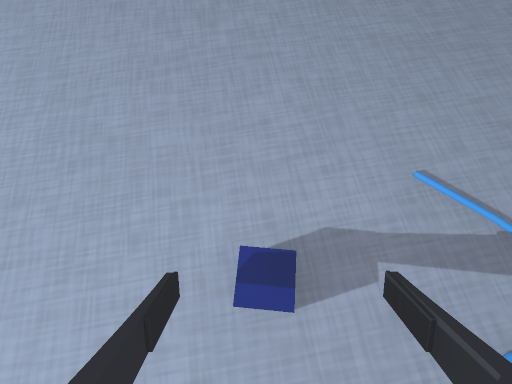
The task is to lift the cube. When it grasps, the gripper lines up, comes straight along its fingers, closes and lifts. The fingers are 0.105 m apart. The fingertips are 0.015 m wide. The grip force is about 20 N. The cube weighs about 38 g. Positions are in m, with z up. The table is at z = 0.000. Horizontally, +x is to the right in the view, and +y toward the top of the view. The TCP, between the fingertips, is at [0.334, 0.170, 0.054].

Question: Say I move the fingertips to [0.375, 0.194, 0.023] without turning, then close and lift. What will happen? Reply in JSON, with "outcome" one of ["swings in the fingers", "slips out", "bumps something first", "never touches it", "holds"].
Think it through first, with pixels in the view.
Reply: Open fingertips: [258, 248] and [419, 247]
Their height above the table: 0.023 m
Way in: a finger hits the cube at [257, 272].
Answer: {"outcome": "bumps something first"}

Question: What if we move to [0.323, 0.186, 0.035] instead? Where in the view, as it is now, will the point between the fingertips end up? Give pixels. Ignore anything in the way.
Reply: [260, 257]

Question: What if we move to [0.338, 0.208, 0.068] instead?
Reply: [288, 205]
